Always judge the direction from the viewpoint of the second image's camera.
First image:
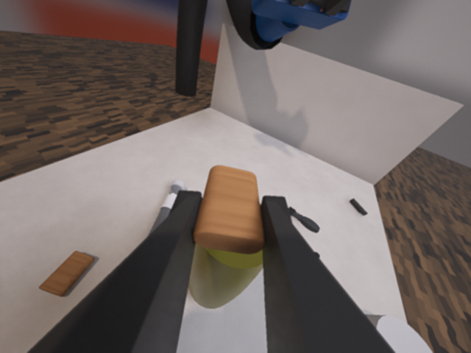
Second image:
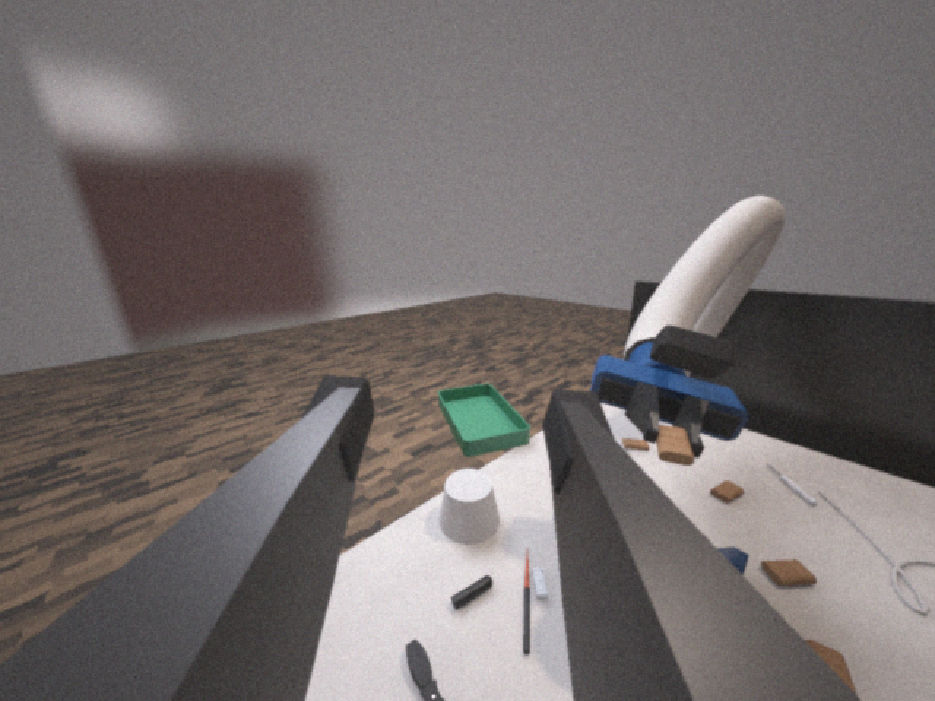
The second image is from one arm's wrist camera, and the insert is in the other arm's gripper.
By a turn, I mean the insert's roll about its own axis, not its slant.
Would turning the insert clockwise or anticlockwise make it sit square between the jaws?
clockwise

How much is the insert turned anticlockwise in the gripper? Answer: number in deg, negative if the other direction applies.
11
